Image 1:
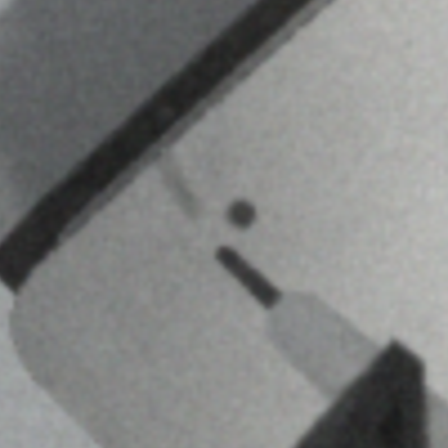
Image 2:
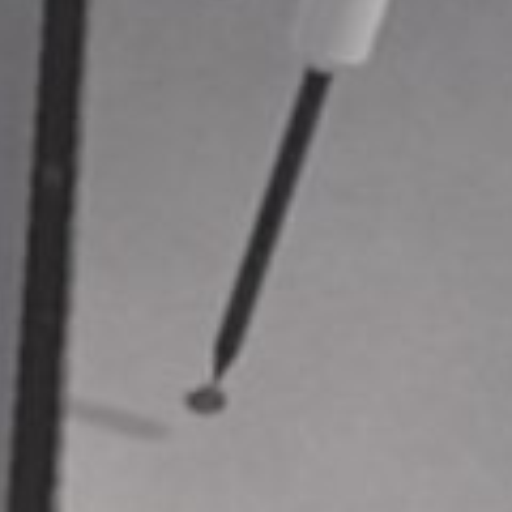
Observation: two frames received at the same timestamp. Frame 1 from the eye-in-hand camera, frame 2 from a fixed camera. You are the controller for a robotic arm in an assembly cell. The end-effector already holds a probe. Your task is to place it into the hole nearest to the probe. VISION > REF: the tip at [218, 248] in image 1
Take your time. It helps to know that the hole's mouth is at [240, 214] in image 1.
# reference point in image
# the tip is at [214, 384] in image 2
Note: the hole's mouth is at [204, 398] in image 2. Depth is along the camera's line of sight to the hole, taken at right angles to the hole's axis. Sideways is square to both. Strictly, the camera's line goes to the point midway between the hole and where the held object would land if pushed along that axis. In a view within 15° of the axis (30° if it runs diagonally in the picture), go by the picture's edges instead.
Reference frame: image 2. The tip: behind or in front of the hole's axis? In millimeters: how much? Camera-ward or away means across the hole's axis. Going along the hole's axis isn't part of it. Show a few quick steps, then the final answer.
Image 2: tip at [214, 384], hole at [204, 398]
Image 1: tip at [218, 248], hole at [240, 214]
Let g be the gap along the axis, d the offset away from image 2's camera, and s the offset to the right in image 2
s ≈ 0.7 mm
In image 2 it looks 1.4 mm out along the axis: 0.67 g + 0.75 d = 1.4
In image 1 it looks 5.0 mm out along the axis: 0.32 g - 0.83 d + 0.46 s = 5.0
Solving: g = 5.9 mm, d = -3.4 mm
So: in front, 3.4 mm

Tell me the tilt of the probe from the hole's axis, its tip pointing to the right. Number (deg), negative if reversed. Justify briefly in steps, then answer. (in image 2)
Tip at [214, 384]
30 mm back along its center line: [316, 82]
If it were straight, that would be at [247, 142]
The difference has a component of 60.5 px to the right
At about 12.02 px/mm, that's 60.5 / 12.02 = 5.0 mm
Its tail end leans asin(5.0 / 30) = 10° that way, so its tip points to the left
So: -10

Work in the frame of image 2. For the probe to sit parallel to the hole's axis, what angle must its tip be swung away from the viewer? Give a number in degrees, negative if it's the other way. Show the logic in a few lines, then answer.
If it were straight, the probe would be seen about 42° from end-on
It's seen about 63° from end-on
Its tail end leans 63 - 42 = 21° away from the viewer, so its tip points toward the viewer
So: 21
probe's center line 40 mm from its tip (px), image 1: [318, 341]
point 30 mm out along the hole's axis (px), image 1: [206, 298]
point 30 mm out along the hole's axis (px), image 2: [235, 162]
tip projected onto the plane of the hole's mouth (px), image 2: [208, 426]
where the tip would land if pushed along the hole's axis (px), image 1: [224, 234]
